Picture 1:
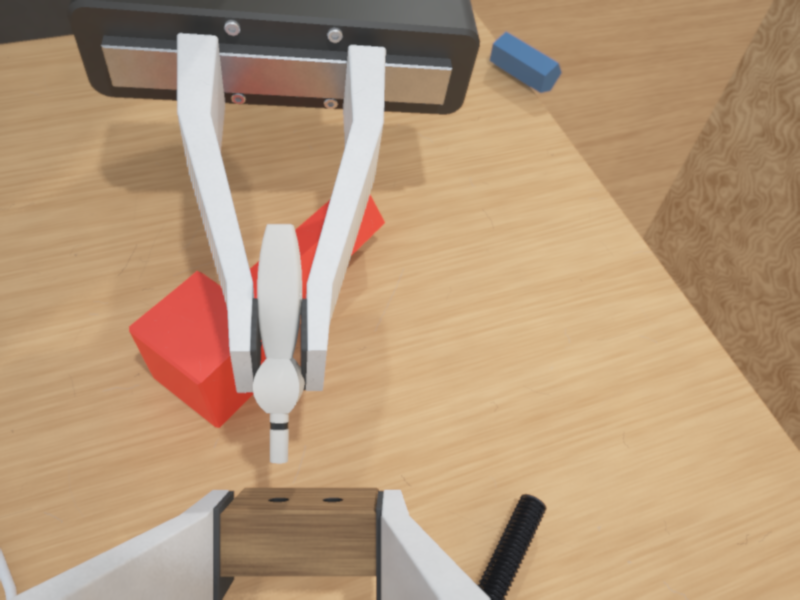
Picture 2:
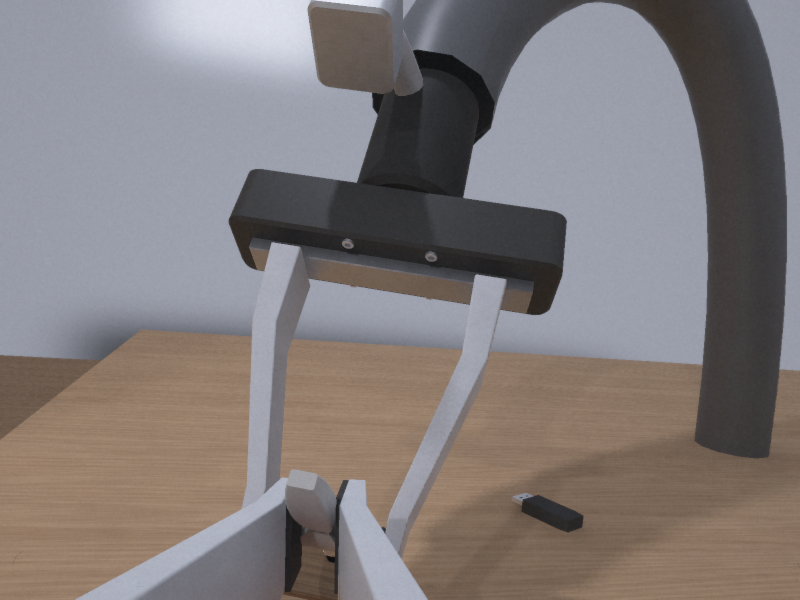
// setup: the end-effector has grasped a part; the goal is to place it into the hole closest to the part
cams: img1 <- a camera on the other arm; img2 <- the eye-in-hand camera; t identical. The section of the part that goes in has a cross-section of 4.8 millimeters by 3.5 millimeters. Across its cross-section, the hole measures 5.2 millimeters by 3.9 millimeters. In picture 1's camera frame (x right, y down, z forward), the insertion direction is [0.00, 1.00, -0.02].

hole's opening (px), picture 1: (278, 499)
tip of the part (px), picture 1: (279, 461)
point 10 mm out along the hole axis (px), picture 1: (278, 461)
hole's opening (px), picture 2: (334, 555)
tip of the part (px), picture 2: (331, 550)
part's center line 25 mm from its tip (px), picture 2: (321, 526)
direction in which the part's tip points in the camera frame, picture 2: [0.02, 0.57, 0.82]
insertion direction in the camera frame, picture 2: [0.02, 0.51, 0.86]
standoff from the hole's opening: 10.0 mm
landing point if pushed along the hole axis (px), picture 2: (334, 555)
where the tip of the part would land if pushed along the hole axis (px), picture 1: (278, 499)

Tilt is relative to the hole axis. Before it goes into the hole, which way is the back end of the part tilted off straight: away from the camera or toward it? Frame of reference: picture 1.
The back end is tilted 5° toward the camera.

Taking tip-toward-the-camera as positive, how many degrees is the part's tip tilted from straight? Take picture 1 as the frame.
-5 degrees

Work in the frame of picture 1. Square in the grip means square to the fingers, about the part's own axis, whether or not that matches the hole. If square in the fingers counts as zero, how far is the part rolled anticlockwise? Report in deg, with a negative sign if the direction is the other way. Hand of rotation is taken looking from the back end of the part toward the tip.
-9

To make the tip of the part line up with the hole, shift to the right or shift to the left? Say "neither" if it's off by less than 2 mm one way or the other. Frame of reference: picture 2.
neither

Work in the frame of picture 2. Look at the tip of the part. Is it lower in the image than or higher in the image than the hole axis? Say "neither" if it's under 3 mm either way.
neither
